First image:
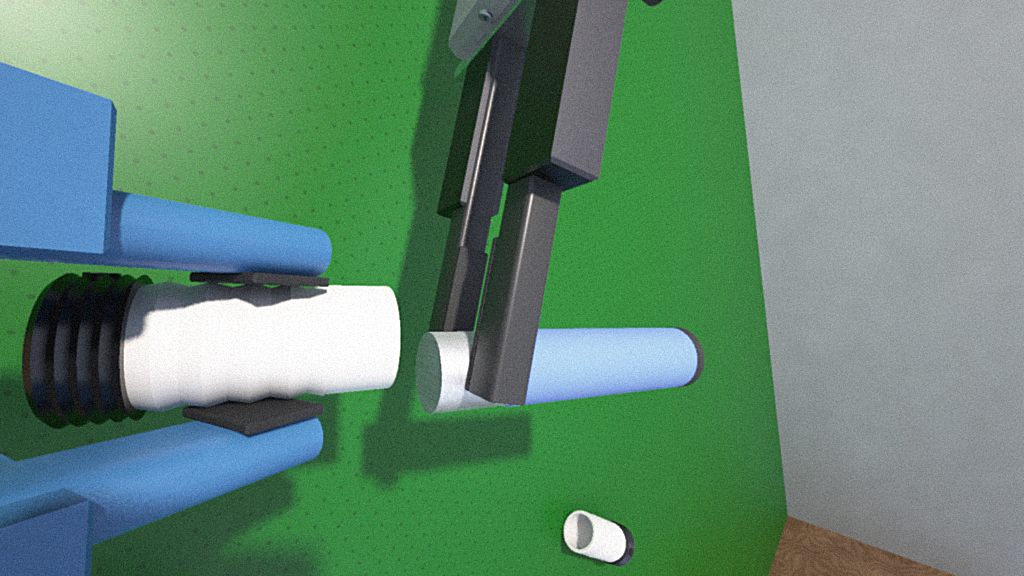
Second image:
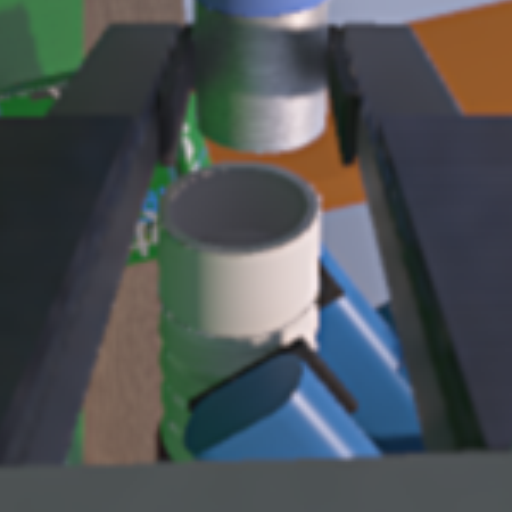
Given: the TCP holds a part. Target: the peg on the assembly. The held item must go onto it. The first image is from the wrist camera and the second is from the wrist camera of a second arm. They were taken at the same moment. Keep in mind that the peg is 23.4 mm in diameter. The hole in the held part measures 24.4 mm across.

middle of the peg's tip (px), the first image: (427, 372)
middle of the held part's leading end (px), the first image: (387, 336)
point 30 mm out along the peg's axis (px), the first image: (314, 379)
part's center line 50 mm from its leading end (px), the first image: (162, 345)
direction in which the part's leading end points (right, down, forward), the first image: [0.87, 0.02, 0.50]
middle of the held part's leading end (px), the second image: (239, 204)
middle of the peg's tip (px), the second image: (260, 119)
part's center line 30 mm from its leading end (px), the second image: (238, 339)
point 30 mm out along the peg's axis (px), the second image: (259, 258)
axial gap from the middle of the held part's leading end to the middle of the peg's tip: 11 mm
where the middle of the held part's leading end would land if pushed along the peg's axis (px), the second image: (238, 148)
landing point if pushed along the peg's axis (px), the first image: (425, 335)
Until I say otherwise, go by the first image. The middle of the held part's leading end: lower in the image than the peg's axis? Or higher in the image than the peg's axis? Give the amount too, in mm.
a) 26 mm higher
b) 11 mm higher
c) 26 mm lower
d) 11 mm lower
b
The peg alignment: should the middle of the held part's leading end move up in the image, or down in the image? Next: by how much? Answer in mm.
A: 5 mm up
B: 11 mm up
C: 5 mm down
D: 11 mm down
D
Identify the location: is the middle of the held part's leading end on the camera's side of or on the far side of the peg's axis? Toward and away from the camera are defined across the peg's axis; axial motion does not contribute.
far side
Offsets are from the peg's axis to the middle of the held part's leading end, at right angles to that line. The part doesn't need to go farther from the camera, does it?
No, it doesn't.
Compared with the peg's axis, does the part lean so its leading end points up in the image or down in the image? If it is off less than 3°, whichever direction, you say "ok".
ok
